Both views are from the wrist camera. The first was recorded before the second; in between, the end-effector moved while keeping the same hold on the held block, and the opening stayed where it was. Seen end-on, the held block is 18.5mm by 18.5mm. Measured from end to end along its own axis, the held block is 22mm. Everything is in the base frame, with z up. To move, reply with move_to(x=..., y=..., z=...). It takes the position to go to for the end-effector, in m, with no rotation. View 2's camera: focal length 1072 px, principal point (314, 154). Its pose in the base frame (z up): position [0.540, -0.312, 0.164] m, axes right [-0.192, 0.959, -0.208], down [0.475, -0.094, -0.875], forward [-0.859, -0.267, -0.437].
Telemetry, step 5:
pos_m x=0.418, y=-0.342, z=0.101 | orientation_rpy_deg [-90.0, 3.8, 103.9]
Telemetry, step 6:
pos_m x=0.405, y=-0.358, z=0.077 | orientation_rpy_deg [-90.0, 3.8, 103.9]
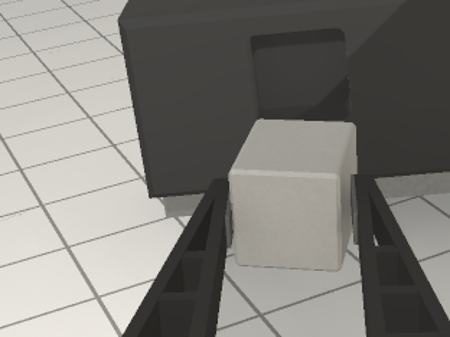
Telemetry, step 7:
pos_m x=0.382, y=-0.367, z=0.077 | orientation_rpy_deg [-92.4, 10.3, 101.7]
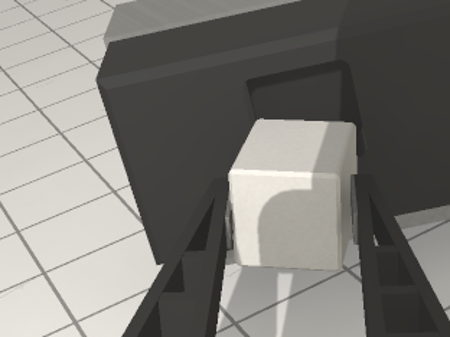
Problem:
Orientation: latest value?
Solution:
[-92.4, 10.3, 101.7]
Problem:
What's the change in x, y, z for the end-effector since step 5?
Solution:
x=-0.036, y=-0.025, z=-0.024
